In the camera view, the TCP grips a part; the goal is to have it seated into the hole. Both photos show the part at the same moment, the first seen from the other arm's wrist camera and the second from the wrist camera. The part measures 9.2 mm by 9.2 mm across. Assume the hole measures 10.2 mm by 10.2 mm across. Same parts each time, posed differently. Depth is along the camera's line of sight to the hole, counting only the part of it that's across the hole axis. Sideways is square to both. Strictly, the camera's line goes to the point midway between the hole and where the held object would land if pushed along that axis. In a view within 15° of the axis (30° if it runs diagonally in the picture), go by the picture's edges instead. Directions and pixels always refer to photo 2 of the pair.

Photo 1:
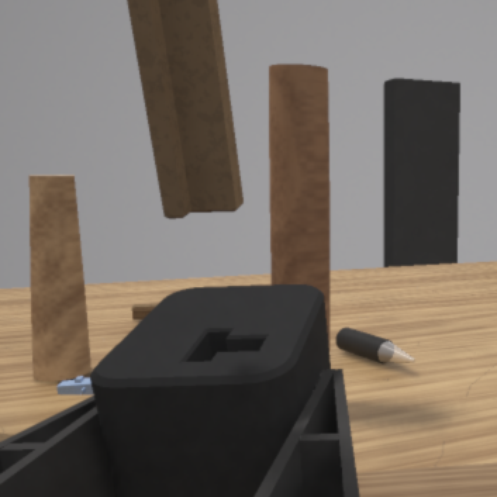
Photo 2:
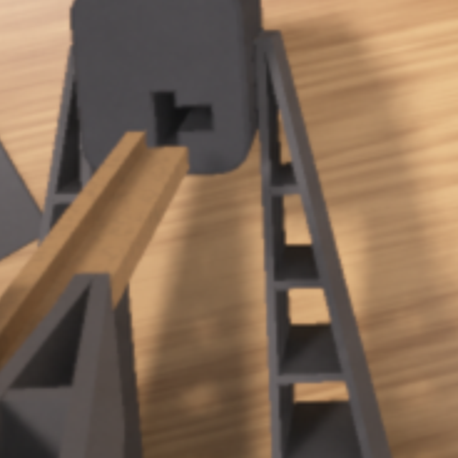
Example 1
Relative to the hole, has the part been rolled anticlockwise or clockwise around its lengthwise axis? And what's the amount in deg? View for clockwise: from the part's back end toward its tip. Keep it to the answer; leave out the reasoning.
0.0°

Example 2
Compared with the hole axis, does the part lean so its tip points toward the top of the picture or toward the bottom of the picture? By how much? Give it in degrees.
0.0°

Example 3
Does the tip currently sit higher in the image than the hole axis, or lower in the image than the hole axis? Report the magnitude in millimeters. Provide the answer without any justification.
0.0 mm

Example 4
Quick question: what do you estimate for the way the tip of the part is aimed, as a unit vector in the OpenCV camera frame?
[-0.01, -0.21, 0.98]

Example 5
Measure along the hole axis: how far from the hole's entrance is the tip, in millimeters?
21.8 mm

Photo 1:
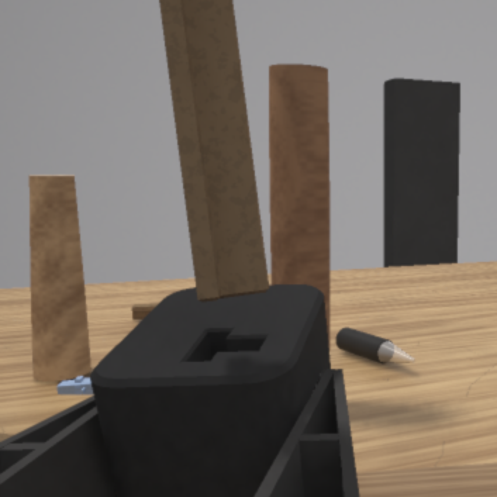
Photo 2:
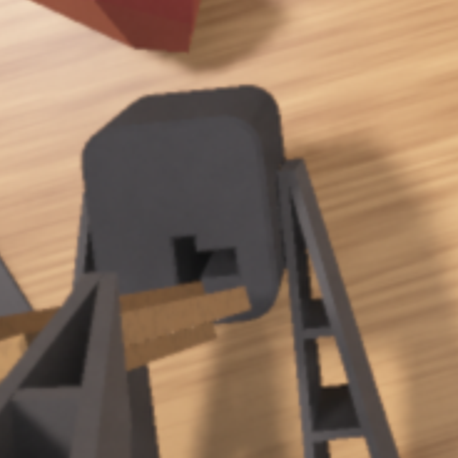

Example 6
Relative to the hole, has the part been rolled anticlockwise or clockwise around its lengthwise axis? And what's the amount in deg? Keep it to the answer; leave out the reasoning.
Anticlockwise, 12.7°

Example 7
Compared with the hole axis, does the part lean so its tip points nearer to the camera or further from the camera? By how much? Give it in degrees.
Further, 12.5°

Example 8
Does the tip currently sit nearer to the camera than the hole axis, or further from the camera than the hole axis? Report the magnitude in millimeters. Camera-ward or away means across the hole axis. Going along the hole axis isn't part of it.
Further, 1.5 mm

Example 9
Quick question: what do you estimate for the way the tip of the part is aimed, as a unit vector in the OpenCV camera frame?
[0.13, 0.16, 0.98]

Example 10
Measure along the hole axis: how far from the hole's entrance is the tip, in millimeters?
9.7 mm
